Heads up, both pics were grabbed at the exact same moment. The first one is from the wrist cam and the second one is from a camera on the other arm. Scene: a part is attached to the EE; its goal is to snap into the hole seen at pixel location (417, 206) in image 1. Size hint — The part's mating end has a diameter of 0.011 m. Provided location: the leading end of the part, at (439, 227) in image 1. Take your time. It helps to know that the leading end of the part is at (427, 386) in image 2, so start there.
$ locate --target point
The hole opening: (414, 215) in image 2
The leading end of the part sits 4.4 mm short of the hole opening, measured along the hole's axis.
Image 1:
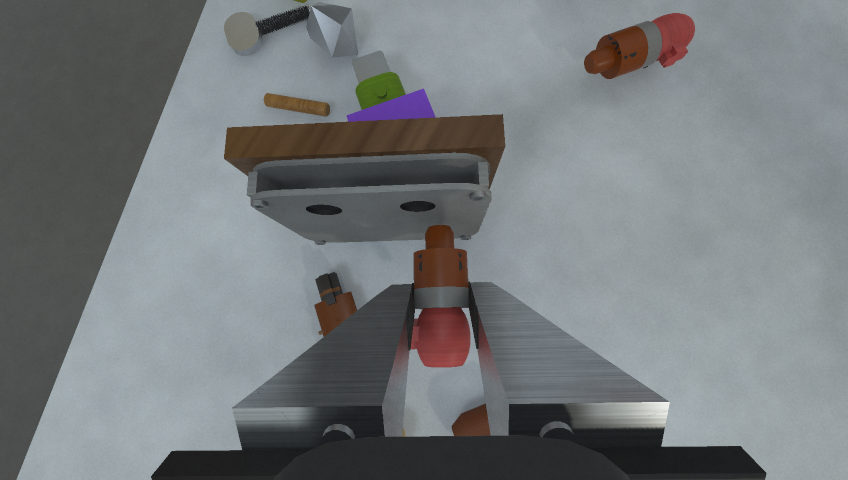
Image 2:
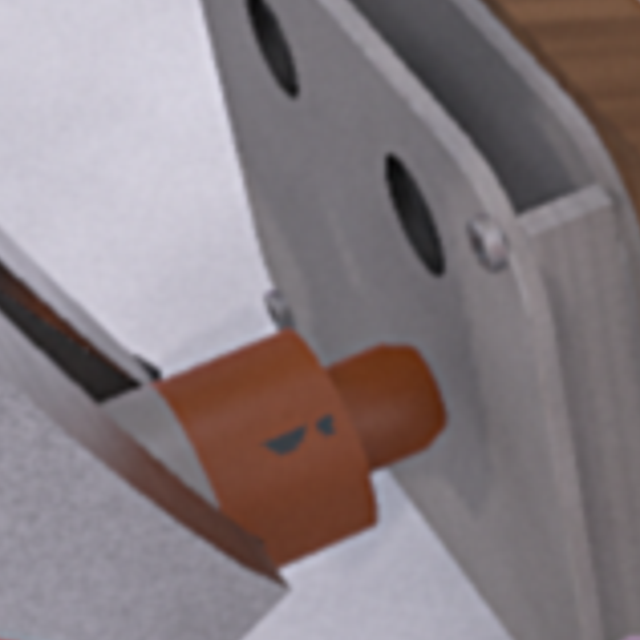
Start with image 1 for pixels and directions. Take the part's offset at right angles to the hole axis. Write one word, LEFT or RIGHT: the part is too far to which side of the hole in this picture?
RIGHT
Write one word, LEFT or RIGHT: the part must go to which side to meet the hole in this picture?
LEFT
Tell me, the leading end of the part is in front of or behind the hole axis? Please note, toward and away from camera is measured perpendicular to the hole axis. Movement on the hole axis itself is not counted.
Behind
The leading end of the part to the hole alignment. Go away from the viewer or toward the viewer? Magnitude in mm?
Toward, 14 mm
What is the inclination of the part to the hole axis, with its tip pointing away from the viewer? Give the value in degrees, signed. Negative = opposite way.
0
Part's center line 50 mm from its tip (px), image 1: (443, 364)
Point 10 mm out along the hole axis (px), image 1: (418, 234)
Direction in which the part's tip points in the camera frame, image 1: [-0.02, -0.98, 0.21]
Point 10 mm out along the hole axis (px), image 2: (314, 256)
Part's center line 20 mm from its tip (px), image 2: (227, 472)
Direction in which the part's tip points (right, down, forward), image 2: [0.84, -0.38, 0.40]
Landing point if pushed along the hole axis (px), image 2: (469, 368)
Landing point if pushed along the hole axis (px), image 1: (438, 216)
